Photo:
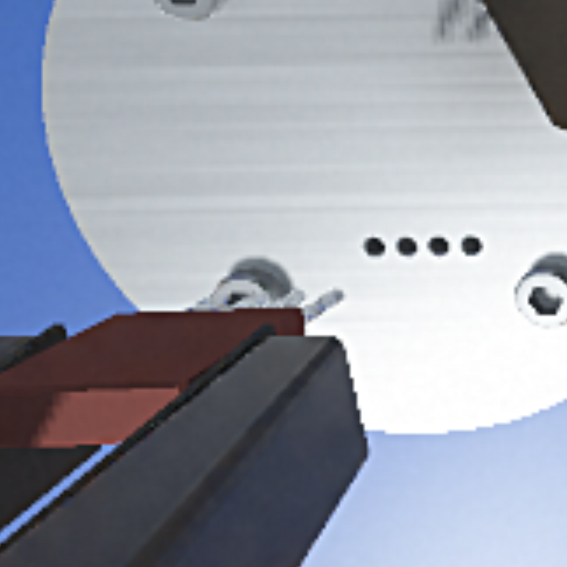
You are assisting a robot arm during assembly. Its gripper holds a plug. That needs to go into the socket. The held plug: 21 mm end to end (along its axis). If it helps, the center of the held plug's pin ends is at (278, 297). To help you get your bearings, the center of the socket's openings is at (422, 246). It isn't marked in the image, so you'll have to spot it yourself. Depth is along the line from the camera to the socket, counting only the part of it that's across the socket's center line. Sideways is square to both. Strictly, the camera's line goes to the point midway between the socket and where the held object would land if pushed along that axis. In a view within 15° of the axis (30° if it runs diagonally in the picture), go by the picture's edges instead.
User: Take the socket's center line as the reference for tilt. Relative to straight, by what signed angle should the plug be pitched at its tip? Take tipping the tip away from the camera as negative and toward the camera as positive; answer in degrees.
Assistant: +6°
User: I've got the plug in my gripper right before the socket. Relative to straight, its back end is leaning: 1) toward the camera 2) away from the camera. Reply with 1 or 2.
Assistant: 1
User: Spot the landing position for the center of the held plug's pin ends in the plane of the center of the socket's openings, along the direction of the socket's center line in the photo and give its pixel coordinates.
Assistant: (399, 209)
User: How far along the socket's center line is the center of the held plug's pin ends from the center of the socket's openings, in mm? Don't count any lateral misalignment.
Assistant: 17.2 mm
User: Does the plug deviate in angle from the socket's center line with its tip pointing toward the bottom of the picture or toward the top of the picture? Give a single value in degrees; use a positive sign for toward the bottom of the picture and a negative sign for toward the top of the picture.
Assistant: 3
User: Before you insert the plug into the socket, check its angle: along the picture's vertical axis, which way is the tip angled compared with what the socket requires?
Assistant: Down
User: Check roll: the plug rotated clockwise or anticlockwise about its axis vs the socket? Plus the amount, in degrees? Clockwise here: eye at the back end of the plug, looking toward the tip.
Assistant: 0 degrees
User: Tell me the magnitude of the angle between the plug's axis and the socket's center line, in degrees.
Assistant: 6
